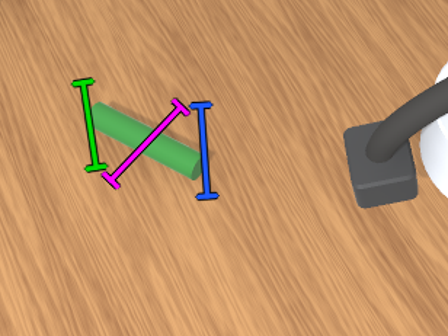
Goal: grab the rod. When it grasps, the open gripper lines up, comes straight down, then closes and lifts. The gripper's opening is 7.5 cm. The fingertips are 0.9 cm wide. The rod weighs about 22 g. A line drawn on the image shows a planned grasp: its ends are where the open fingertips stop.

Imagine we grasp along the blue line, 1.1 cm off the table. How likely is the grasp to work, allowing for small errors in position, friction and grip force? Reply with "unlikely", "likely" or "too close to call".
unlikely
